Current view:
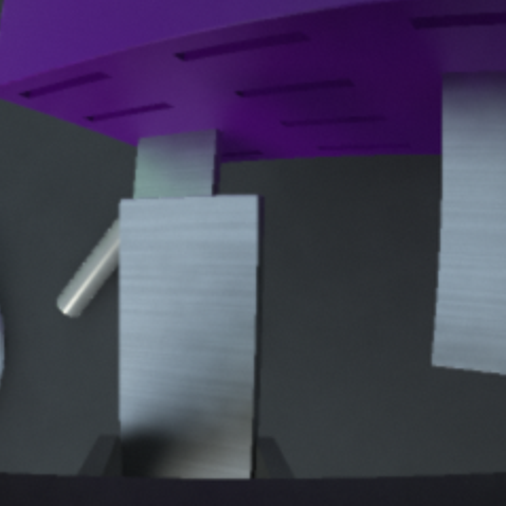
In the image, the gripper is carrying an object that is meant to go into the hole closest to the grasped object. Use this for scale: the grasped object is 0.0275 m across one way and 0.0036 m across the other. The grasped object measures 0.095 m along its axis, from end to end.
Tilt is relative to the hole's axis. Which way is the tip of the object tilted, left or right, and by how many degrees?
Left, 3.4 degrees
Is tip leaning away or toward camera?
toward
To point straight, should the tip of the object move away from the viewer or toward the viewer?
away
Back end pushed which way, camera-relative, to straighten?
Toward the camera.
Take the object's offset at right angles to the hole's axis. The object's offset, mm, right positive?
-7.1 mm
